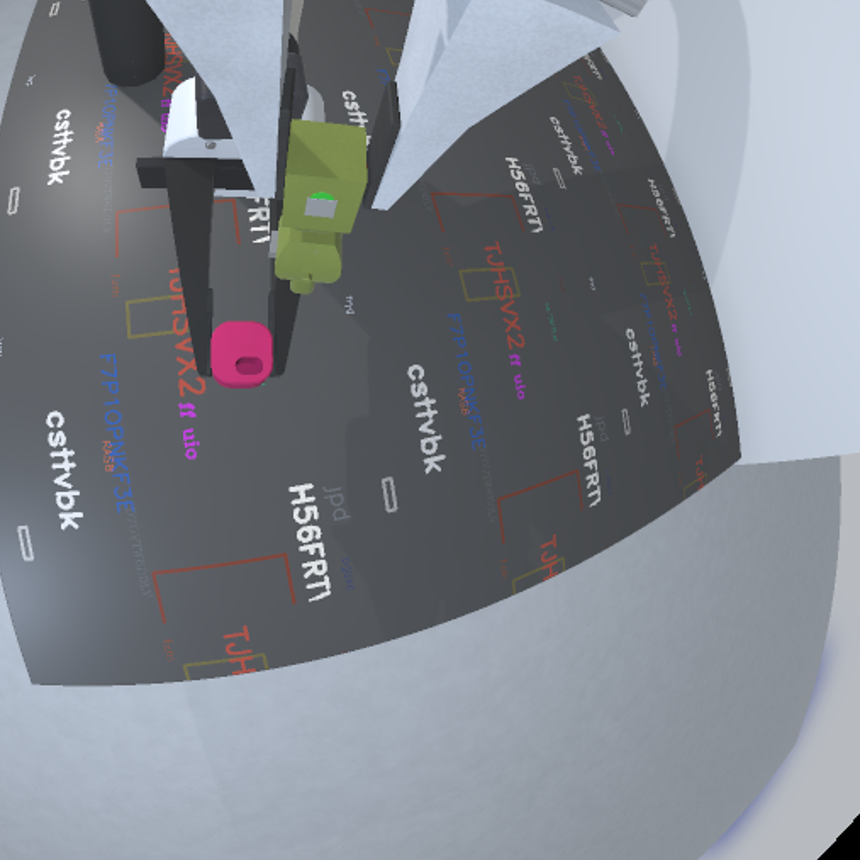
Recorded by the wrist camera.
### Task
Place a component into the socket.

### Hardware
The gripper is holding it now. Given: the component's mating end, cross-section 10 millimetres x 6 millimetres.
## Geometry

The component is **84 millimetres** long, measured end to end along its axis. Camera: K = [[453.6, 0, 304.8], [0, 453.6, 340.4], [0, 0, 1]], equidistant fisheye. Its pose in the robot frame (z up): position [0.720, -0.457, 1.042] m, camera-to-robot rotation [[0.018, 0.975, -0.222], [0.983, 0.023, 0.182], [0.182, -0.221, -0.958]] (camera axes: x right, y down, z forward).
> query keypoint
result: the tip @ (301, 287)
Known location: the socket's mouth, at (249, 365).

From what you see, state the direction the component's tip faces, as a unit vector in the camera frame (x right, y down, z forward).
[-0.09, 0.31, 0.95]

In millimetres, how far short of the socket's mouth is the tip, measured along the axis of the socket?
Hard to tell when looking along the axis: probably 0 to 16 mm. A look from the side would settle it.

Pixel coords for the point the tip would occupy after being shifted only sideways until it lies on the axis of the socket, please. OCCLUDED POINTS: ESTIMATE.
(250, 363)

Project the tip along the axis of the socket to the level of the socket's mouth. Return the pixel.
(299, 291)

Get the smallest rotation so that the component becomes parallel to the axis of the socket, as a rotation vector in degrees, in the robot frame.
[-6, 7, 0]

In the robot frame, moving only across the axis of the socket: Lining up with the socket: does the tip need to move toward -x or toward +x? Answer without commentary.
+x

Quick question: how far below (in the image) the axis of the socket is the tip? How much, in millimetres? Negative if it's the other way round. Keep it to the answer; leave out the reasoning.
-32.4

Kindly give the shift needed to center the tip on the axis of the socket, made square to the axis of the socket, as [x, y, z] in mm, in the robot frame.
[32.1, -21.0, -0.8]

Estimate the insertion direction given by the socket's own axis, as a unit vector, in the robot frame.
[-0.03, 0.00, -1.00]

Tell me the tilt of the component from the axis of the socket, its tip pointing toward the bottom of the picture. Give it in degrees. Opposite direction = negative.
7.0

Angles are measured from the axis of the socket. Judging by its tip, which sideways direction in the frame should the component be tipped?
Left

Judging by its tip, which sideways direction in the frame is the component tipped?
Right
